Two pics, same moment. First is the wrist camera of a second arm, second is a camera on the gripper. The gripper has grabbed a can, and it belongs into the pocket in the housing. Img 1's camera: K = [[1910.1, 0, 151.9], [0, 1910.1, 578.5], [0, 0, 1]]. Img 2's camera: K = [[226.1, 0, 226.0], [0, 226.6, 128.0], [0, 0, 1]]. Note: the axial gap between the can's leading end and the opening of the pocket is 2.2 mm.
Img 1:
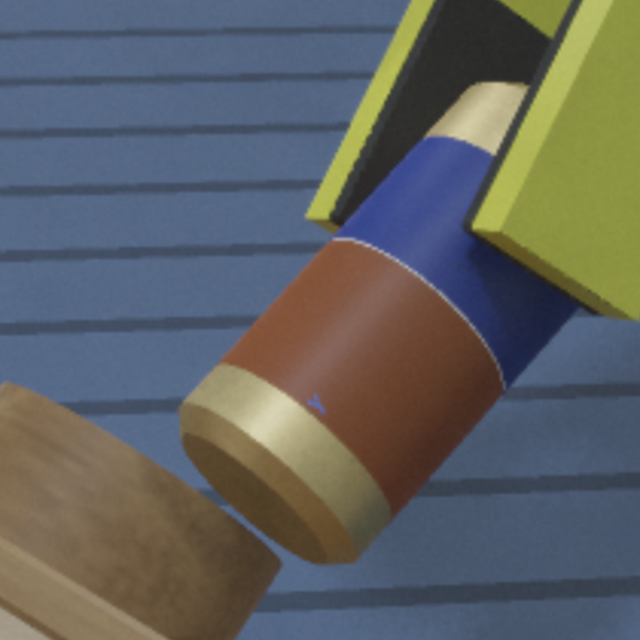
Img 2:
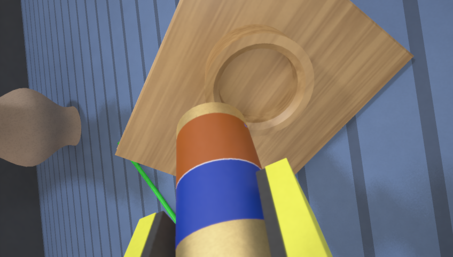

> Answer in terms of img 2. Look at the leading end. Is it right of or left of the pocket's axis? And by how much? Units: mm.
left, 17 mm
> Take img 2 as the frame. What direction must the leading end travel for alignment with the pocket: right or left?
right
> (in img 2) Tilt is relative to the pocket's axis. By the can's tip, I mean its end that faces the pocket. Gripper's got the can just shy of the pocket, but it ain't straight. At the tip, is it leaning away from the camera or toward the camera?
Toward
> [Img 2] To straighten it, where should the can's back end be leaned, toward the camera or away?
It should be leaned toward the camera.
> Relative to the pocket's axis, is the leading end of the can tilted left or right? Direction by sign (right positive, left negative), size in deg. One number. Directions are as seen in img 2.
-3.3
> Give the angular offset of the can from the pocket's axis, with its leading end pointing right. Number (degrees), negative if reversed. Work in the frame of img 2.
-3.3
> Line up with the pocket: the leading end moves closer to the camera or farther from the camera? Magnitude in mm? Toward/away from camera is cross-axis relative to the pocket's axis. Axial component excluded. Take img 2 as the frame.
closer, 8 mm
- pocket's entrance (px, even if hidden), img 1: (142, 476)
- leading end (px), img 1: (253, 500)
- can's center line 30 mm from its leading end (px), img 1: (456, 271)
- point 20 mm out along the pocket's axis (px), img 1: (248, 313)
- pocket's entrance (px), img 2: (259, 91)
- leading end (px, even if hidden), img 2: (211, 126)
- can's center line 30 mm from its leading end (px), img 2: (225, 214)
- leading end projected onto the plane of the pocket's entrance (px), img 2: (211, 123)
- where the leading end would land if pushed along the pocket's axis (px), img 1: (240, 519)
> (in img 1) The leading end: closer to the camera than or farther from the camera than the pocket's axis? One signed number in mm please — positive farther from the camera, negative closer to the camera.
-16
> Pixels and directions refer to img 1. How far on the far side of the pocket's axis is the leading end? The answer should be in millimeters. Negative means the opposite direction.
-16
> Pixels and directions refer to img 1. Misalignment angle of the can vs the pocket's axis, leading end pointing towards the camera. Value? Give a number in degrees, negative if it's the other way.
4.9
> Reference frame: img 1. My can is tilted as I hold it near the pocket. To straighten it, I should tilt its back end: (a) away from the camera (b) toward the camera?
b
